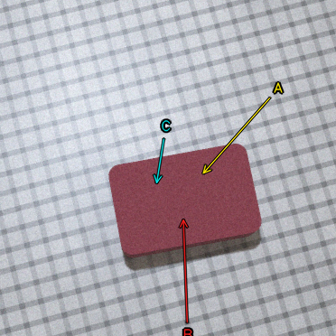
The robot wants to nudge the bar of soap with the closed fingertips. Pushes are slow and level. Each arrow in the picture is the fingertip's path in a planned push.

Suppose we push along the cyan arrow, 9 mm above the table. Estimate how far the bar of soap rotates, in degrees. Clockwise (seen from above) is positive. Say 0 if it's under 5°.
-20
